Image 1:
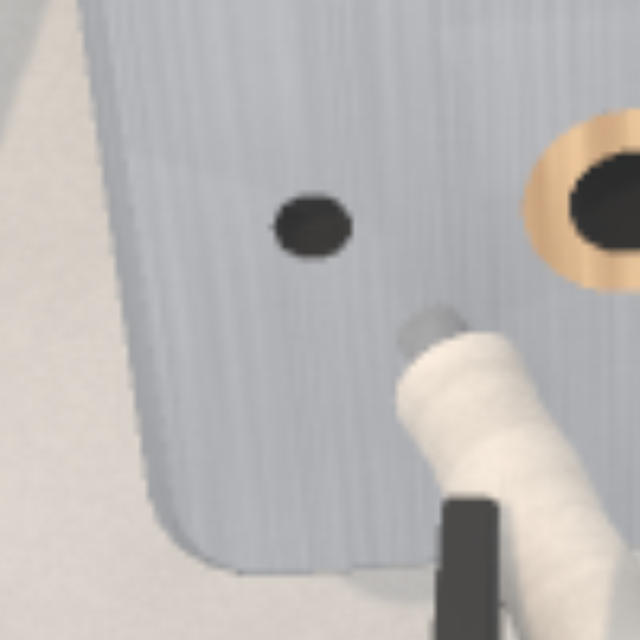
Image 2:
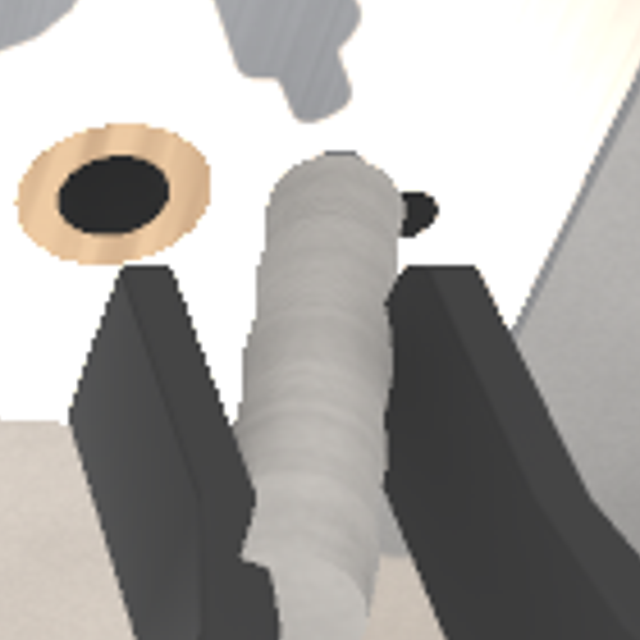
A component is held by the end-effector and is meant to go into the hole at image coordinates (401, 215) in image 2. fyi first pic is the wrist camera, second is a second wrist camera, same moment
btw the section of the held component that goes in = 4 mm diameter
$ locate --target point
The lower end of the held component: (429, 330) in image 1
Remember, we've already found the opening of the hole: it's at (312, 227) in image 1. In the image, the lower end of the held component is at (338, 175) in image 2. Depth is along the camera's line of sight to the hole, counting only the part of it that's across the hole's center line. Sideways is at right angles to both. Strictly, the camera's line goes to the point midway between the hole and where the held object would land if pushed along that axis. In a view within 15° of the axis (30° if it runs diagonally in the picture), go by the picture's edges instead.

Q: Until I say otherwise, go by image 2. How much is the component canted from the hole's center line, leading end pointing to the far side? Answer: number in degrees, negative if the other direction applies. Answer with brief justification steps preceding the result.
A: Leading end at (338, 175)
30 mm back along its center line: (307, 439)
If it were straight, that would be at (449, 537)
The difference has a component of 104.3 px to the near side
At about 12.35 px/mm, that's 104.3 / 12.35 = 8.4 mm
Its tail end leans asin(8.4 / 30) = 16° that way, so its leading end points to the far side
Answer: +16
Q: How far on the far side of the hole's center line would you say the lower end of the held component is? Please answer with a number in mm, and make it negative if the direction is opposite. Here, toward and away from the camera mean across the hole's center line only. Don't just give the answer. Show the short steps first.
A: Image 2: leading end at (338, 175), hole at (401, 215)
Image 1: leading end at (429, 330), hole at (312, 227)
Let g be the gap along the axis, d the offset away from image 2's camera, and s the offset to the right in image 2
s ≈ -2.8 mm
In image 2 it looks -3.5 mm out along the axis: 0.69 g + 0.72 d + 0.01 s = -3.5
In image 1 it looks 6.4 mm out along the axis: 0.55 g - 0.73 d + 0.4 s = 6.4
Solving: g = 3.2 mm, d = -7.9 mm
Answer: -7.9
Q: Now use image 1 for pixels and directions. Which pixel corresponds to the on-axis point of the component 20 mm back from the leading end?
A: (563, 573)
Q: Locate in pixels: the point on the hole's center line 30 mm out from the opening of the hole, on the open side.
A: (340, 559)
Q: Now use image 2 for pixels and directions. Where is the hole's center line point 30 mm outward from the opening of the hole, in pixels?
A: (517, 568)
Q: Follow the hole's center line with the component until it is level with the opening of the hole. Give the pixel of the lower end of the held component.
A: (328, 143)
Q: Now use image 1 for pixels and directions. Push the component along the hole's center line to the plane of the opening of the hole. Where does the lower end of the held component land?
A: (425, 299)
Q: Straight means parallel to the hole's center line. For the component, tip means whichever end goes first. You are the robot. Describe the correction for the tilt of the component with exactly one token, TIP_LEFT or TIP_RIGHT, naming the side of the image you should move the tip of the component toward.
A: TIP_RIGHT
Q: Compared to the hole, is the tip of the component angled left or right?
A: Left.
